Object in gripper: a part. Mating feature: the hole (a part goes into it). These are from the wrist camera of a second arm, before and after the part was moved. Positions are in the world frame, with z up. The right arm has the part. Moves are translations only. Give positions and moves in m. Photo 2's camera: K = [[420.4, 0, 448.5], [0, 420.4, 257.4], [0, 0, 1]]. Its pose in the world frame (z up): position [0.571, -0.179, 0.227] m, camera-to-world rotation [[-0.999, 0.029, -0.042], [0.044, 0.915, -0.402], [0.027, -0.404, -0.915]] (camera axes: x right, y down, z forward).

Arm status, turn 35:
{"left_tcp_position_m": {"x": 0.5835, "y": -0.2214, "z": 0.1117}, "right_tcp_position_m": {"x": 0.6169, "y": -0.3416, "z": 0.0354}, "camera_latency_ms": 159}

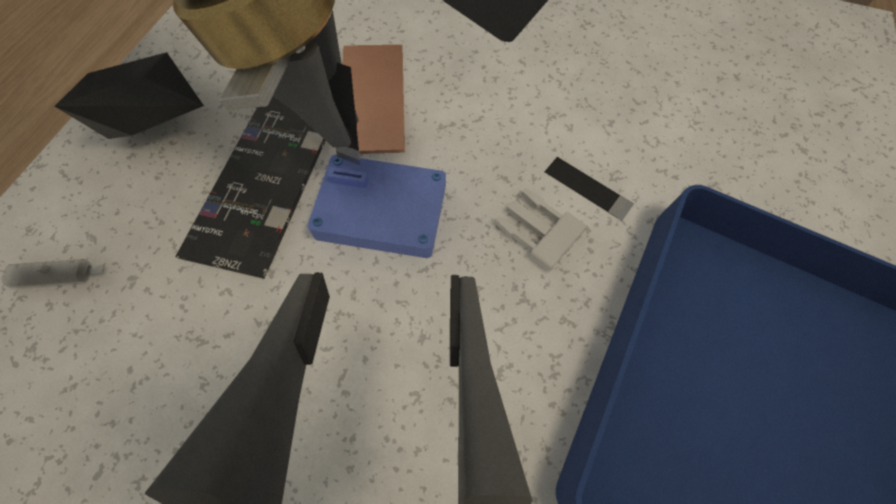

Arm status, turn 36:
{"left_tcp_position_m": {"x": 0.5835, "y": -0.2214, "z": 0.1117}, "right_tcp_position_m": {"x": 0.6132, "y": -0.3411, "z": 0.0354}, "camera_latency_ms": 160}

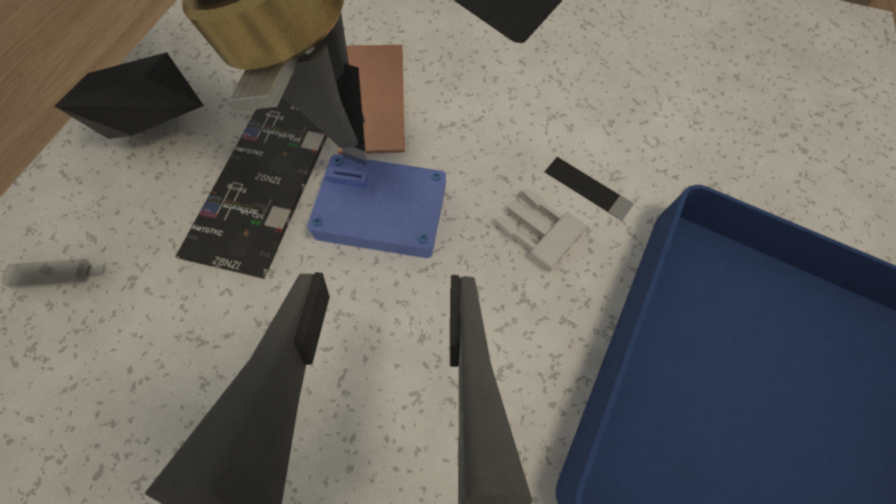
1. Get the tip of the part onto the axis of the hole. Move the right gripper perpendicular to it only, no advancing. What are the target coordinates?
{"x": 0.6173, "y": -0.3326, "z": 0.0354}

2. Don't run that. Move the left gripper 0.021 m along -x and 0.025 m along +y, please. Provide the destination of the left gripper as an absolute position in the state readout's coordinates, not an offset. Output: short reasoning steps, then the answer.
Now at {"x": 0.5835, "y": -0.2214, "z": 0.1117}
Move by {"x": -0.0210, "y": 0.0250, "z": 0.0000}
x: 0.5835 - 0.0210 = 0.5625
y: -0.2214 + 0.0250 = -0.1964
z: 0.1117 + 0.0000 = 0.1117
Answer: {"x": 0.5625, "y": -0.1964, "z": 0.1117}

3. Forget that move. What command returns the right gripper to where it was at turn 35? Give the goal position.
{"x": 0.6169, "y": -0.3416, "z": 0.0354}
